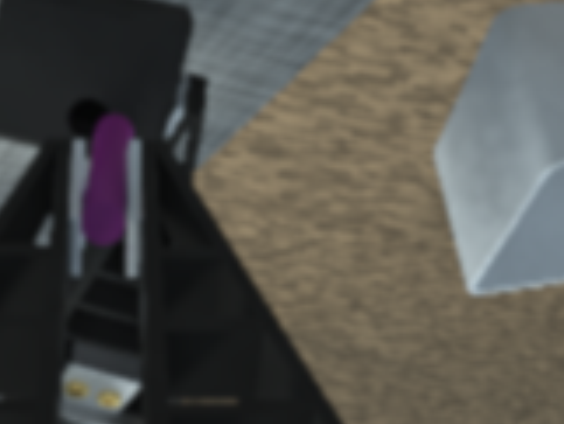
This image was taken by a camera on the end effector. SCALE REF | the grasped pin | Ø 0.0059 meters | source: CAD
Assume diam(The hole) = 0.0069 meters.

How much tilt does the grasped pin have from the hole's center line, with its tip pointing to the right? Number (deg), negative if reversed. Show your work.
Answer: Tip at (114, 132)
30 mm back along its center line: (106, 192)
If it were straight, that would be at (114, 197)
The difference has a component of 8.6 px to the left
At about 7.36 px/mm, that's 8.6 / 7.36 = 1.2 mm
Its tail end leans asin(1.2 / 30) = 2° that way, so its tip points to the right
So: +2
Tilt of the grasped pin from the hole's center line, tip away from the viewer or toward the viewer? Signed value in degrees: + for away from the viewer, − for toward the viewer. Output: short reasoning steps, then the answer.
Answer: If it were straight, the grasped pin would be seen about 17° from end-on
It's seen about 16° from end-on
Its tail end leans 17 - 16 = 1° toward the viewer, so its tip points away from the viewer
So: +1
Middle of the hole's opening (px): (88, 118)
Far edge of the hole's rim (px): (87, 139)
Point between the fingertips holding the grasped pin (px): (106, 167)
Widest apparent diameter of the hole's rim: 43 px
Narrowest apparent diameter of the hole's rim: 41 px
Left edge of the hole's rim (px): (66, 117)
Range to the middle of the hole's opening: 18.4 cm
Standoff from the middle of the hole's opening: 0.3 mm
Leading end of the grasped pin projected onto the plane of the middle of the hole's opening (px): (114, 131)
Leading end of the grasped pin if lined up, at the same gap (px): (88, 119)
